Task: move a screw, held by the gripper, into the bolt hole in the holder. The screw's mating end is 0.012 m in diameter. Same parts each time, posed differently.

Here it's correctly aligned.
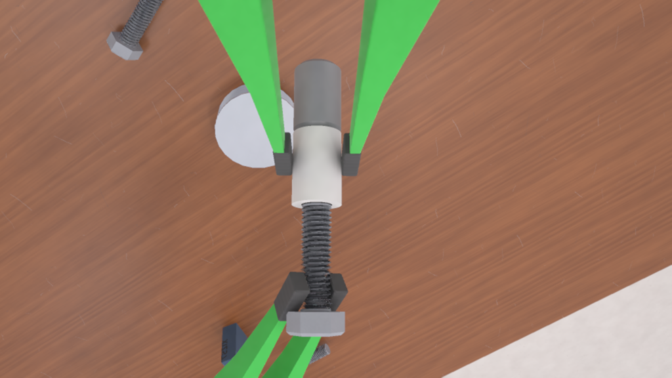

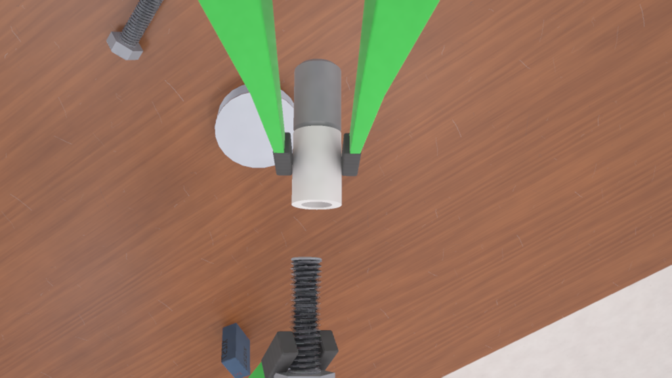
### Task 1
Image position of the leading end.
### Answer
(306, 258)
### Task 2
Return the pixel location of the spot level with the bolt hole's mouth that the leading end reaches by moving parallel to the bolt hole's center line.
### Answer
(307, 203)

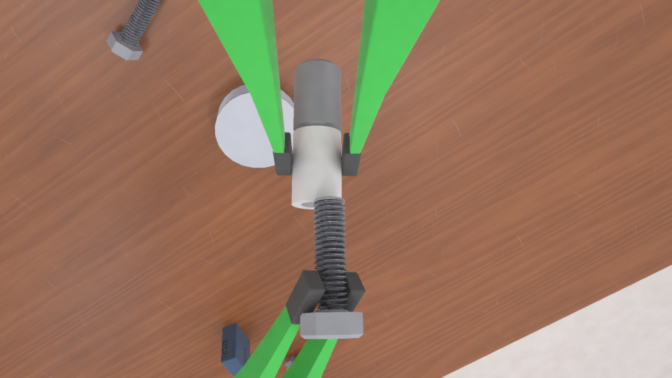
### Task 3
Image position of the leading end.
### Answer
(329, 200)
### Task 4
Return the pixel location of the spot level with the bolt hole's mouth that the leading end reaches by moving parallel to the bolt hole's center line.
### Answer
(329, 199)
